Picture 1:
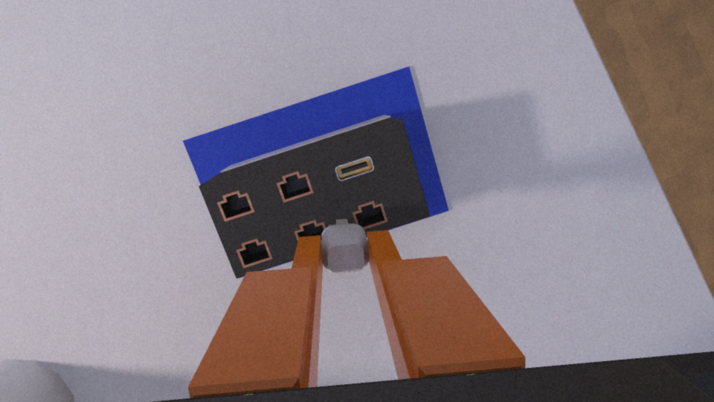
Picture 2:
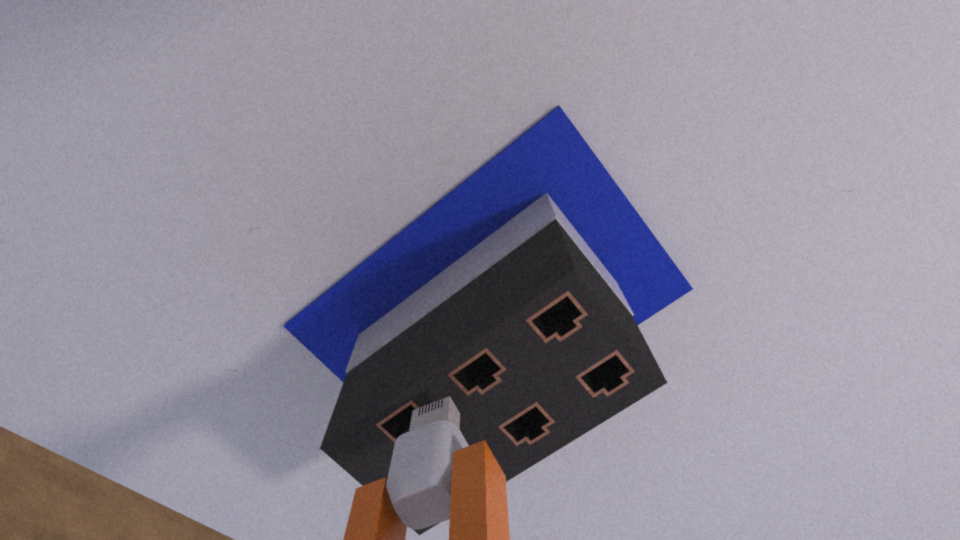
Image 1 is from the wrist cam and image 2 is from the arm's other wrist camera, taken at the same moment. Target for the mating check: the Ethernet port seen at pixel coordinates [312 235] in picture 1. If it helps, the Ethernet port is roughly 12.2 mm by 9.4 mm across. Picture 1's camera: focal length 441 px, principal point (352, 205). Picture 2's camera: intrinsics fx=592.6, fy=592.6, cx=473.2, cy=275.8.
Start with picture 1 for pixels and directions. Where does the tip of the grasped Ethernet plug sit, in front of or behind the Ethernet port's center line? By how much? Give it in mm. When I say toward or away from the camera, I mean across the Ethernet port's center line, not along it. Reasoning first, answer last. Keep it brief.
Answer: Picture 1: tip at (342, 230), Ethernet port at (312, 235)
Picture 2: tip at (436, 411), Ethernet port at (477, 372)
Let g be the gap along the axis, d the offset away from picture 1's camera, and s the offset to the right in picture 1
s ≈ 13.7 mm
In picture 1 it looks -3.9 mm out along the axis: 0.29 g + 0.95 d - 0.11 s = -3.9
In picture 2 it looks 11.0 mm out along the axis: 0.54 g - 0.79 d + 0.28 s = 11.0
Solving: g = 6.6 mm, d = -4.5 mm
=> In front, 4.5 mm

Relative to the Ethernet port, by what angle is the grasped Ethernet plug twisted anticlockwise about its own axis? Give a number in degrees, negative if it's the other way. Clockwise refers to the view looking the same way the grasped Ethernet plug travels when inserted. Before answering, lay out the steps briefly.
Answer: Across its tip, its midline runs from (329, 231) to (355, 229)
Matched to the Ethernet port, that would run from (330, 234) to (354, 226)
So it's rolled about 14° clockwise
=> -14

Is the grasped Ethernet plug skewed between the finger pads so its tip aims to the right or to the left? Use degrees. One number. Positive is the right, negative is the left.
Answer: -1

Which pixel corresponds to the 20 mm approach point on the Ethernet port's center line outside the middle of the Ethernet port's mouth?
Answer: (310, 249)

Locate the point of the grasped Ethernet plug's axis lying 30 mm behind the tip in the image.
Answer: (345, 253)

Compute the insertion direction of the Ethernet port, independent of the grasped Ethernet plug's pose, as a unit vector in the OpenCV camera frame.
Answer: [-0.05, -0.22, 0.97]

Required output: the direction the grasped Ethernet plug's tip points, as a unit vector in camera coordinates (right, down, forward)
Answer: [-0.06, -0.23, 0.97]

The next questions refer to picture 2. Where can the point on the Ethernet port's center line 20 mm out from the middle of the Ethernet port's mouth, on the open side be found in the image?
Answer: (477, 415)

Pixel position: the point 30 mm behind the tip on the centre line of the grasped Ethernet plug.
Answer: (427, 489)

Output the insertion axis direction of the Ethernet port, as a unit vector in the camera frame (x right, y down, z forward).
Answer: [0.00, -0.40, 0.92]

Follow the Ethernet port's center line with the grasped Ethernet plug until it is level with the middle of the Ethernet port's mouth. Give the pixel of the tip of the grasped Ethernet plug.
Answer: (437, 397)

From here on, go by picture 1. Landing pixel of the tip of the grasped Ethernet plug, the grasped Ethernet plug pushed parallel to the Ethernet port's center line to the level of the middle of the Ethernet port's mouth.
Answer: (342, 226)
